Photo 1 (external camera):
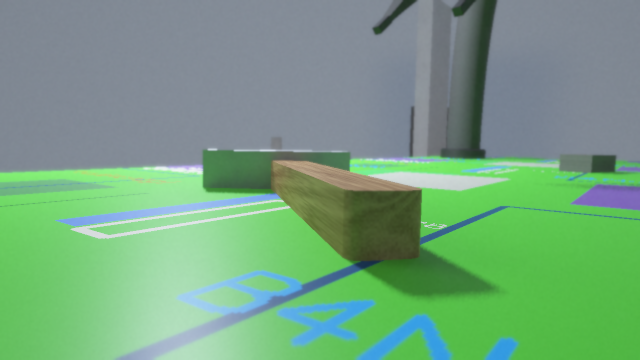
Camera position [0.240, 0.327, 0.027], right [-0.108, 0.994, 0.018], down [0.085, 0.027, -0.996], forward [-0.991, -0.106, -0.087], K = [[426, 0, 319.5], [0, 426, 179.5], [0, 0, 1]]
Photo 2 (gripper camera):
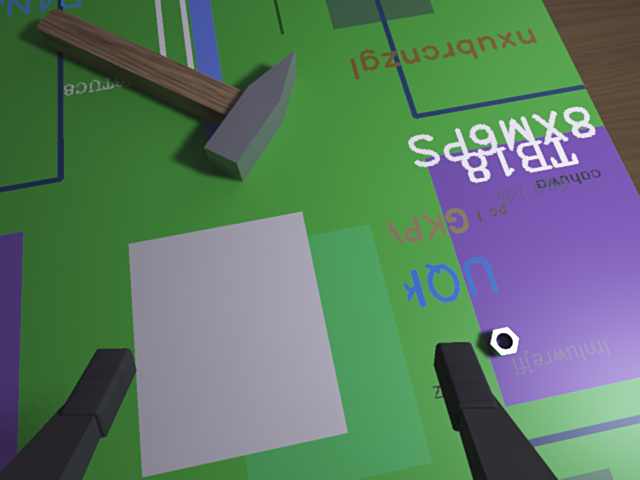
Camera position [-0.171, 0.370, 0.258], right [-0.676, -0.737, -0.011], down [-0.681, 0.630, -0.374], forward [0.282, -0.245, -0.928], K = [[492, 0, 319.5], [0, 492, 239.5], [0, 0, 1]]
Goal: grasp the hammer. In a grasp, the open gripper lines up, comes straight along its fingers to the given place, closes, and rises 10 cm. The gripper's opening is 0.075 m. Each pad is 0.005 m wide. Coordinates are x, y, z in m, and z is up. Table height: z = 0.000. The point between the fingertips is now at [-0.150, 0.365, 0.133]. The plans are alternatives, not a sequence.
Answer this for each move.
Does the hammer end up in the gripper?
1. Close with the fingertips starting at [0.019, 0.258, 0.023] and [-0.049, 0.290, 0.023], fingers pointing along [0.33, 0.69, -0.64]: No.
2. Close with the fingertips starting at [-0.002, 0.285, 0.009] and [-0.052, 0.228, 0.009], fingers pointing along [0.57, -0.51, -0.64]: No.
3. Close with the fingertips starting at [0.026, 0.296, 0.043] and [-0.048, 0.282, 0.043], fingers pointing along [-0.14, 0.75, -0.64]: No.
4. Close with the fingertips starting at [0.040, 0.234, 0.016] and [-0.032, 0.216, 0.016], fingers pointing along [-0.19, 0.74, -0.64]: No.
